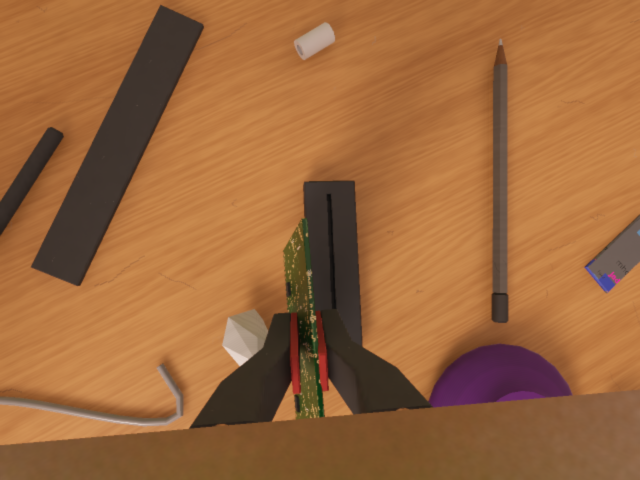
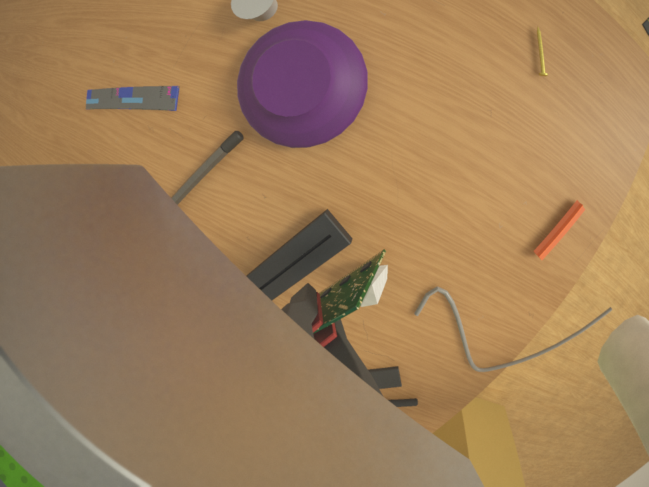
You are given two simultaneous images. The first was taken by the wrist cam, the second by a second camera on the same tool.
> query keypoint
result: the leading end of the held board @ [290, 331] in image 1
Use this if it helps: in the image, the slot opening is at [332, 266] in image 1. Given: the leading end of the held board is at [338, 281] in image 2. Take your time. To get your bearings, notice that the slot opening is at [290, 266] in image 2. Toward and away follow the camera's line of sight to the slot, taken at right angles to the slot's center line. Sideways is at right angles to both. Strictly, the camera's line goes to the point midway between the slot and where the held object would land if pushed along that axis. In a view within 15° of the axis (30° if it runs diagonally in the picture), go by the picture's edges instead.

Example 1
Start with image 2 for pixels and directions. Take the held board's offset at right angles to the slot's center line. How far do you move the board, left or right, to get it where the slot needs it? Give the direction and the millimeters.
29.5 mm left
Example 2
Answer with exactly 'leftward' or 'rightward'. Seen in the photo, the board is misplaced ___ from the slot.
rightward
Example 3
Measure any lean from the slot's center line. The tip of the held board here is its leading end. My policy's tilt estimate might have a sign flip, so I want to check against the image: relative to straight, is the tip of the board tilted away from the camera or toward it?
The tip is tilted toward the camera.
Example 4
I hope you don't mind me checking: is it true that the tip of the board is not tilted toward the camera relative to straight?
No
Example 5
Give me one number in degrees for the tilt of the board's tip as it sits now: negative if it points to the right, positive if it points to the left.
-9°
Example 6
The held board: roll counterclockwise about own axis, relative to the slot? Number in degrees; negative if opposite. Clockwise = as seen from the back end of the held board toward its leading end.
2
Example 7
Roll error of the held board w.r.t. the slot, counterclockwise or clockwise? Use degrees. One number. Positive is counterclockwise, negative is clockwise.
2
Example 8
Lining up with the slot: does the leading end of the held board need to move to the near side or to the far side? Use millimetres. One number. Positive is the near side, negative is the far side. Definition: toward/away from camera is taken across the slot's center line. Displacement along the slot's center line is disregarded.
-15.0
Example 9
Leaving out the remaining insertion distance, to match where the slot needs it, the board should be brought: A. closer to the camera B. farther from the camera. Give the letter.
B
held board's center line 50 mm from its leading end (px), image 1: [312, 331]
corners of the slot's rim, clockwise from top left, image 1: [327, 195], [331, 195], [337, 338], [333, 339]
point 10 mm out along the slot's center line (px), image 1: [335, 266]
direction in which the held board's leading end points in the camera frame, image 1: [-0.19, 0.21, 0.96]
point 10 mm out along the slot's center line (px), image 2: [285, 273]
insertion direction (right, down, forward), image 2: [0.19, -0.36, 0.91]
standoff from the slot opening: 16.6 mm
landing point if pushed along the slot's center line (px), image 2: [342, 268]
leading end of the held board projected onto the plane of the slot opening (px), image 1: [289, 325]
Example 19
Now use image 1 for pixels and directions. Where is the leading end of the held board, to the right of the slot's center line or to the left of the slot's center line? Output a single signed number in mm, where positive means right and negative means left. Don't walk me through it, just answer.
-19.5
